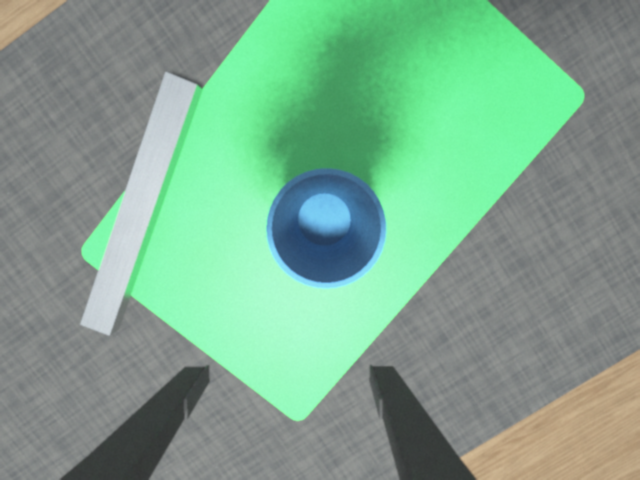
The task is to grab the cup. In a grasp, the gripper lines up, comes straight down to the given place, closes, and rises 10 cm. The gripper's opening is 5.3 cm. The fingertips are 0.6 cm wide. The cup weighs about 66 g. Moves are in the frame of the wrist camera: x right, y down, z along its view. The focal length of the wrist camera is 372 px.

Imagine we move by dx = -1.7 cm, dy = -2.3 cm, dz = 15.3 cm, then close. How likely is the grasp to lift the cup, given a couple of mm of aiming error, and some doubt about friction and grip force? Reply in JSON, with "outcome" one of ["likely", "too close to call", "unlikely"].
{"outcome": "unlikely"}
